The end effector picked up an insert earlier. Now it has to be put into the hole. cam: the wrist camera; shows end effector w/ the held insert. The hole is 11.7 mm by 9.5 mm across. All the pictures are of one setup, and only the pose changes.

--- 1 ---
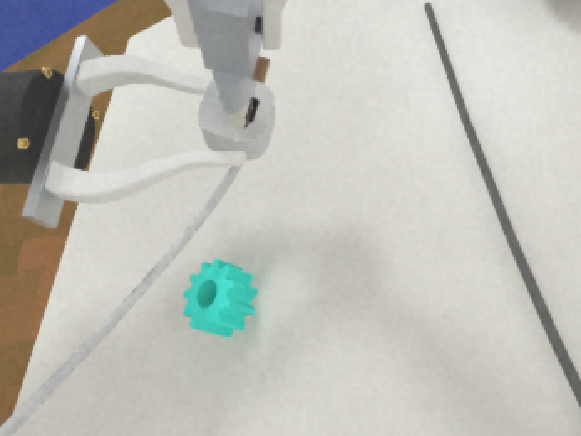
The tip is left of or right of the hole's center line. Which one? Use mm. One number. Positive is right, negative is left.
-1.6
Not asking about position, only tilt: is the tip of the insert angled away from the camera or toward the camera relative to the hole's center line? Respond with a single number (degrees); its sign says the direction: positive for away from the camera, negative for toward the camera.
0
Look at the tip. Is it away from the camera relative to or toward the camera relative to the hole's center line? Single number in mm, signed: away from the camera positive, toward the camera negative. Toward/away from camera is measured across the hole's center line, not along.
-3.6
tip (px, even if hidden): (243, 116)
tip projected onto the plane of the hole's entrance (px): (243, 118)
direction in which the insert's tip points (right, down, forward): [0.00, 0.39, 0.92]
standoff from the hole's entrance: 1.8 mm

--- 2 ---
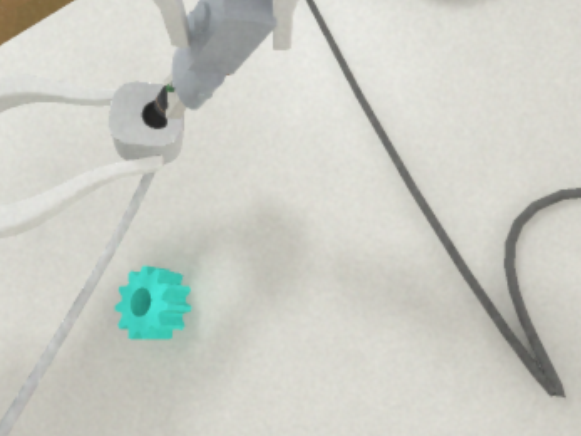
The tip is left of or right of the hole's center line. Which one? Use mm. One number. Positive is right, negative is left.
3.9
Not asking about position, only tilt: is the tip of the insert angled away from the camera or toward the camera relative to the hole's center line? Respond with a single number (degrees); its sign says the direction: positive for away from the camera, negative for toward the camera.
4
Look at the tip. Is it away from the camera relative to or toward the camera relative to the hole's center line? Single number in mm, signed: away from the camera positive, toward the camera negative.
-1.1
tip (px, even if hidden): (167, 105)
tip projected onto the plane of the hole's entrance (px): (168, 116)
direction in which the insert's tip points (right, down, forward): [-0.44, 0.32, 0.84]
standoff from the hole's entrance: 9.7 mm

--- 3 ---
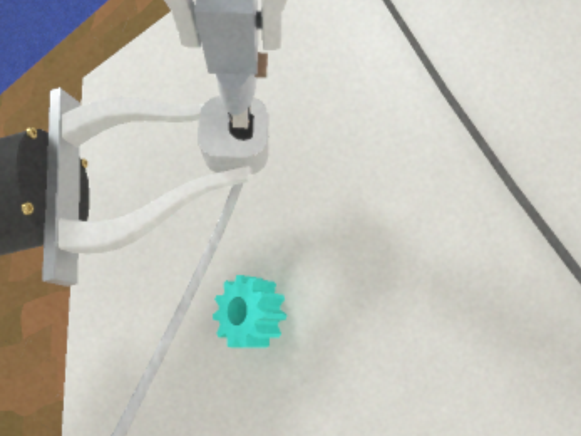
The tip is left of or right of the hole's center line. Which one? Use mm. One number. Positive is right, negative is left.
0.0
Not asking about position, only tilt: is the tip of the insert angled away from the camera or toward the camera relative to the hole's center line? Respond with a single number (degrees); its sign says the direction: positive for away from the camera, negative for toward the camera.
0
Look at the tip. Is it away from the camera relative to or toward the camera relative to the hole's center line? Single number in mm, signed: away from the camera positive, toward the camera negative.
0.0
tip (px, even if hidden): (242, 116)
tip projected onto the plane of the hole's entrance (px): (243, 126)
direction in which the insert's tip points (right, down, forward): [0.00, 0.39, 0.92]
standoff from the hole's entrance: 9.2 mm

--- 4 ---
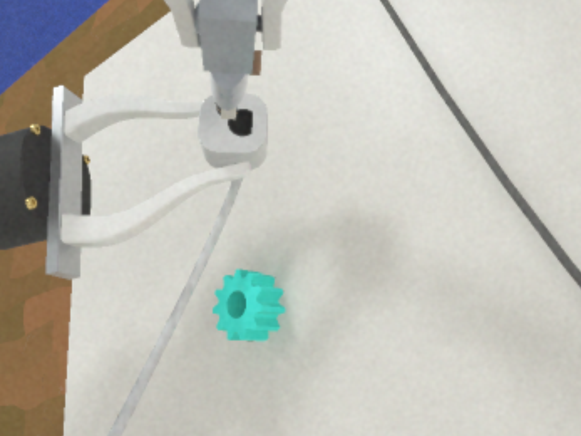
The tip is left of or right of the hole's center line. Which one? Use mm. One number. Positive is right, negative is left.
-4.3
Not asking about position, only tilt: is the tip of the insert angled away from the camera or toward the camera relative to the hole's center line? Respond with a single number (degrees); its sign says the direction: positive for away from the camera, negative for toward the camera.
5
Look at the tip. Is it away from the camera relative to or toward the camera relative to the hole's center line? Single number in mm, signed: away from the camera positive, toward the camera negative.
1.5
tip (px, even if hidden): (229, 106)
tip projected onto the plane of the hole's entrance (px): (231, 120)
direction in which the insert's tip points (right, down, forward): [-0.08, 0.32, 0.95]
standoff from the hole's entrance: 13.3 mm

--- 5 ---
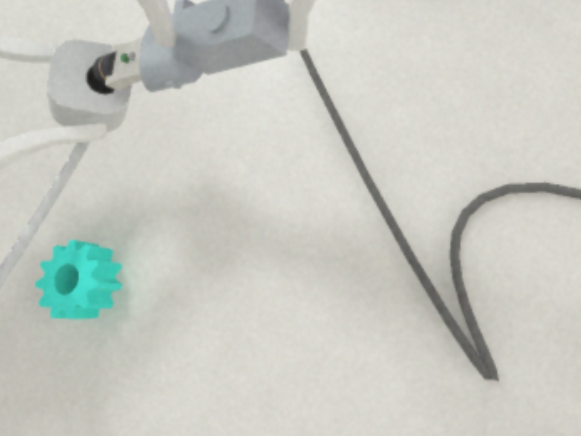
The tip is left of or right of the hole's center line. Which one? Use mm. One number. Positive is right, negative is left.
0.1
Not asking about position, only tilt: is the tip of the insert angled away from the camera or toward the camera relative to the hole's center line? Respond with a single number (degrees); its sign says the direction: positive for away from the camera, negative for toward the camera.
7
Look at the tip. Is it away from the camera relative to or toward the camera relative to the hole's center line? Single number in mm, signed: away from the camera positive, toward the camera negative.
2.0
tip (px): (105, 70)
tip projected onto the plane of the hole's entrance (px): (105, 73)
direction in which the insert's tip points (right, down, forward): [-0.78, 0.10, 0.62]
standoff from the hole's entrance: 2.0 mm

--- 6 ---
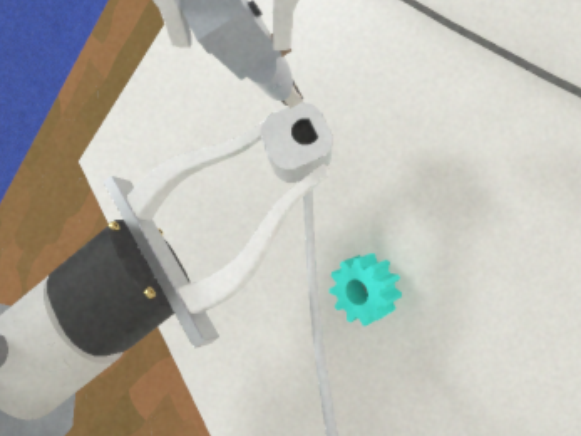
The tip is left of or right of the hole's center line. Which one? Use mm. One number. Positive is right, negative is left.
-4.0
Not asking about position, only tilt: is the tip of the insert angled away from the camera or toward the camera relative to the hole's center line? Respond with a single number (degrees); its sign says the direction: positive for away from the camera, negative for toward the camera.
6
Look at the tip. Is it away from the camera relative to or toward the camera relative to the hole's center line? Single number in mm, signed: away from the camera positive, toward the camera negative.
5.6
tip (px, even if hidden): (292, 93)
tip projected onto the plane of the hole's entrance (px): (295, 119)
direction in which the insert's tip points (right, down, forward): [0.31, 0.23, 0.92]
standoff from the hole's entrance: 25.8 mm
